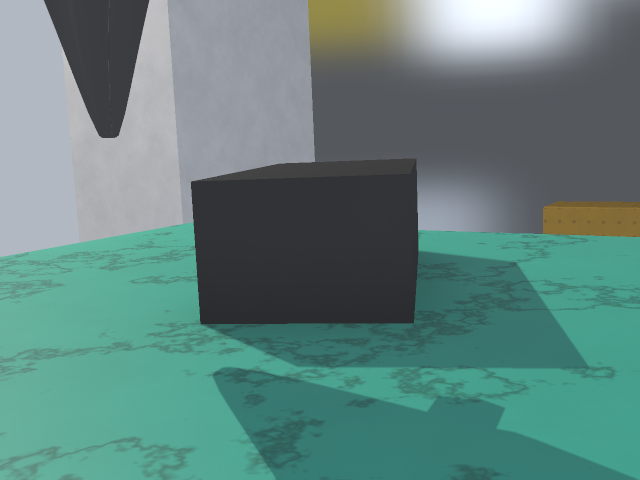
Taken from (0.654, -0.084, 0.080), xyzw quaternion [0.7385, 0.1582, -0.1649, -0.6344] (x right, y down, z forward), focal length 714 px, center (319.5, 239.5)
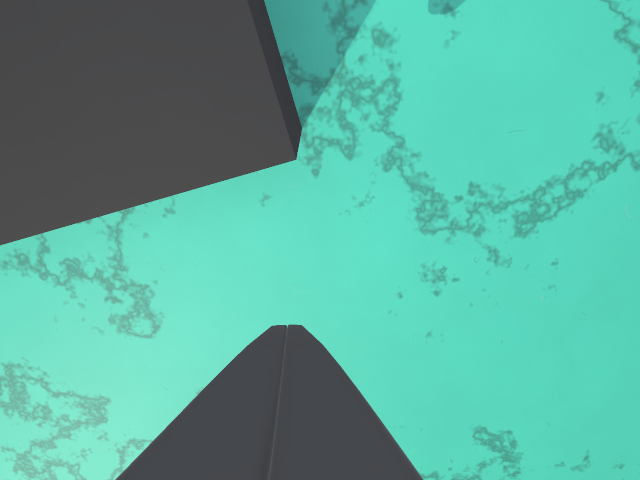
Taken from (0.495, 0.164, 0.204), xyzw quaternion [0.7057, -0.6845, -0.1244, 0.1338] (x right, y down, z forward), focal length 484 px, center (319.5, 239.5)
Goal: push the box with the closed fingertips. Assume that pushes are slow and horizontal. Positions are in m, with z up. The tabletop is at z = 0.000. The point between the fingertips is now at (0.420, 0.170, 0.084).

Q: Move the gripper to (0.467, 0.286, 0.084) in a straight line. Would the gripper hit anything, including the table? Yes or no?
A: No
